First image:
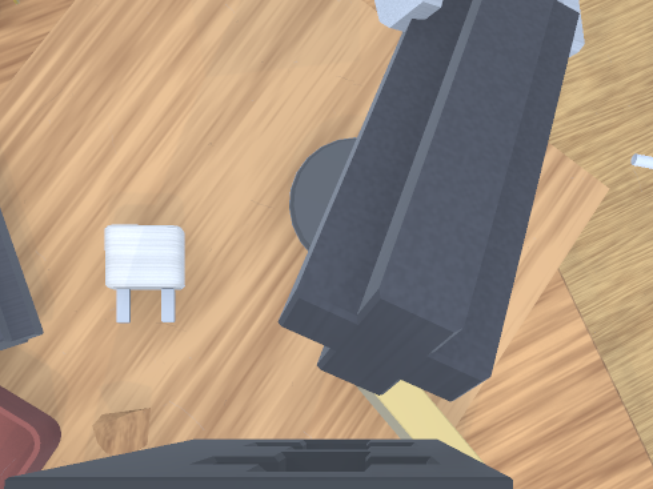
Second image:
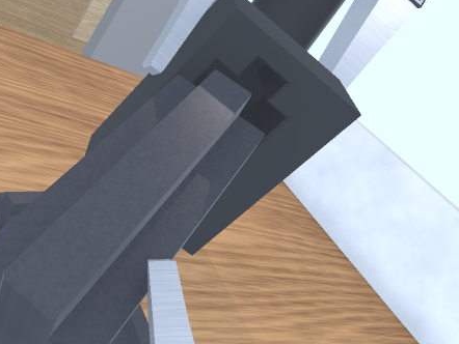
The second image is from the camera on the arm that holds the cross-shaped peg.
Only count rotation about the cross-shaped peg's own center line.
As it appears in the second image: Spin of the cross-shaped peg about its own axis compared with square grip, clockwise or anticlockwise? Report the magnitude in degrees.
clockwise, 20°
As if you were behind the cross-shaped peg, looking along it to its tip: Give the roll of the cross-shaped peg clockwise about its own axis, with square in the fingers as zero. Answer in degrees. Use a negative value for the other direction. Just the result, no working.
20
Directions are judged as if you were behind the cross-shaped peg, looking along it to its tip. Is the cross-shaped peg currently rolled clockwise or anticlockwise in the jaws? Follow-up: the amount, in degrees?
clockwise, 20°
